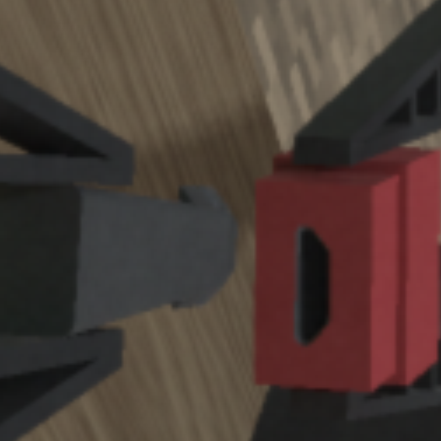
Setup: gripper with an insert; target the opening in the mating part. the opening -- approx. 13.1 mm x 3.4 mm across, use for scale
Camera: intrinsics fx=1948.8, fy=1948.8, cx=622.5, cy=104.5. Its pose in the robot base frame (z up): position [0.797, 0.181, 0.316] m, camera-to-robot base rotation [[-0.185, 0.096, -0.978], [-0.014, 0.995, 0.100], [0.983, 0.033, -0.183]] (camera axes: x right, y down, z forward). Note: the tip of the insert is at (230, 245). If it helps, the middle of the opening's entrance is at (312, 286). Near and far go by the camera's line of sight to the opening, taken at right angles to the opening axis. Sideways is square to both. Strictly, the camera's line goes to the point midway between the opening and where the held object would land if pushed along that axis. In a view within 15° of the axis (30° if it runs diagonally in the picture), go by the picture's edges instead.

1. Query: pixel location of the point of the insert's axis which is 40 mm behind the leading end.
(53, 256)

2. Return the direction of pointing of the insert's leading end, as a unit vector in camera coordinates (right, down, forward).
[0.16, 0.05, 0.99]

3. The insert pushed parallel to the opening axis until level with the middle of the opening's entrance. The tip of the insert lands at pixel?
(311, 208)

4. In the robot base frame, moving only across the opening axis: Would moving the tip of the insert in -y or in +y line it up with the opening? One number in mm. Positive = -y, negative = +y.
-9

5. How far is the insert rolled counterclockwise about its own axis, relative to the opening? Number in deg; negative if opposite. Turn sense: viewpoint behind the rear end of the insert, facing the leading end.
0

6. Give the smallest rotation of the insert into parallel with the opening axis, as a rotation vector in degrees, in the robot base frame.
[0, 0, 8]

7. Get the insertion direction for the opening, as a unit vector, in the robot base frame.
[-1.00, 0.00, -0.02]

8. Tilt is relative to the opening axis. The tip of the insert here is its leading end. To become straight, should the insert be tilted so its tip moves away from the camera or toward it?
It should be tilted so its tip moves toward the camera.

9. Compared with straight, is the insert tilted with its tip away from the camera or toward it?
It's tilted with its tip away from the camera.

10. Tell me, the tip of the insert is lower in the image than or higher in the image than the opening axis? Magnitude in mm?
higher, 8 mm

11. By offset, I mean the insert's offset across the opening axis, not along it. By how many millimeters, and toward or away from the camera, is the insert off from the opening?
4 mm toward the camera.

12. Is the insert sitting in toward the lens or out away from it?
in
